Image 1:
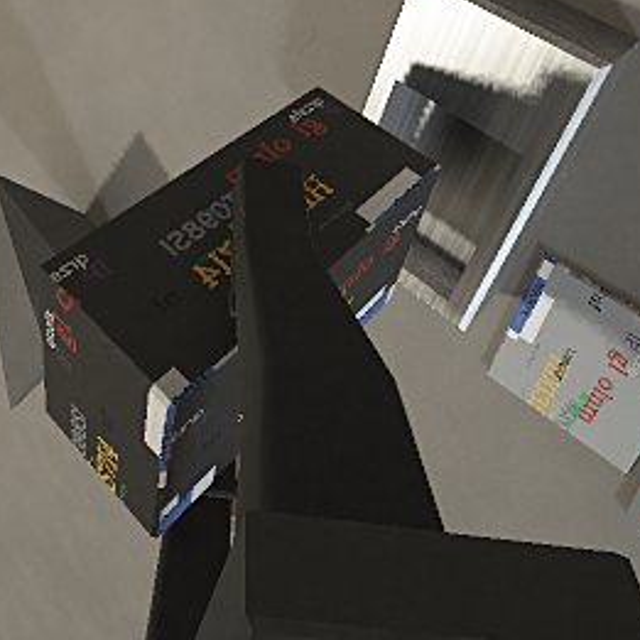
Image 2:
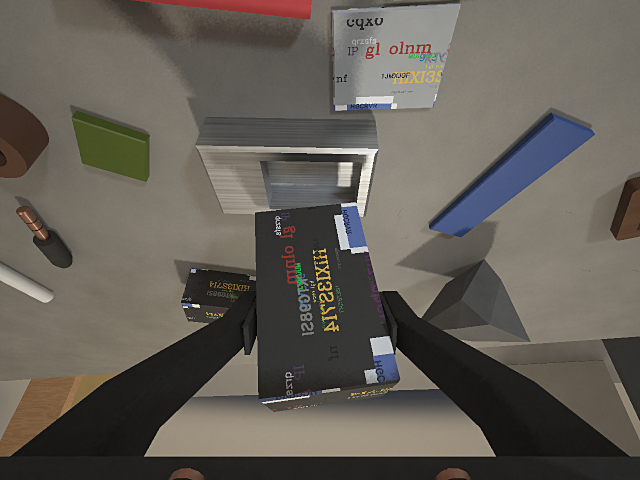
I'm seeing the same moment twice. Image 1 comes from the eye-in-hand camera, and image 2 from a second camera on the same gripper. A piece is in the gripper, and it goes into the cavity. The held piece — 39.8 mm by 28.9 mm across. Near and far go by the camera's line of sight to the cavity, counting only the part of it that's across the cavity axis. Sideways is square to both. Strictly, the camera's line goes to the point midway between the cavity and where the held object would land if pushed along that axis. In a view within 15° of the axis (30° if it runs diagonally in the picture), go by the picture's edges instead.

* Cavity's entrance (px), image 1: x=422, y=192
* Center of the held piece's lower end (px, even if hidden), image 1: x=356, y=194
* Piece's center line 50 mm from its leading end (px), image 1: x=178, y=342
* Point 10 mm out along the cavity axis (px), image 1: x=399, y=210
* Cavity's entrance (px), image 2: x=311, y=188
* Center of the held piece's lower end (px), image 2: x=307, y=227
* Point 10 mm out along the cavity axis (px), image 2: x=310, y=205
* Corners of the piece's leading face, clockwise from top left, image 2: x=256, y=212, x=353, y=202, x=348, y=240, x=266, y=249
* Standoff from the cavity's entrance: 15.8 mm
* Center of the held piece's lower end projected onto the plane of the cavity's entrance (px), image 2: x=308, y=199
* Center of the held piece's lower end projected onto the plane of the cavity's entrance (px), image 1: x=395, y=167

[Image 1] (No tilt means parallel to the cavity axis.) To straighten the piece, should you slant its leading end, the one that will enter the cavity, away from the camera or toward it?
away

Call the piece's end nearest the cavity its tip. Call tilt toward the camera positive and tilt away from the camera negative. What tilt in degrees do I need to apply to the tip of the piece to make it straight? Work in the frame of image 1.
-9°

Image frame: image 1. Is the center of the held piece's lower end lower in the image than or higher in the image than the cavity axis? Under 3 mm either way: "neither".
Higher

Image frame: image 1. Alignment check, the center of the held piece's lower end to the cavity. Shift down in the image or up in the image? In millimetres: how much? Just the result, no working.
Down, 7.7 mm

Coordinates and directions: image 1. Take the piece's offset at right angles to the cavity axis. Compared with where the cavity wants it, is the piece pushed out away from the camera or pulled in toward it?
Pushed out

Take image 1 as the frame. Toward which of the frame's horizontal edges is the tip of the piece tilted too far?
Toward the top edge

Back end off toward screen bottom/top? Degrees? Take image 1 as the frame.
Toward screen bottom, 3°
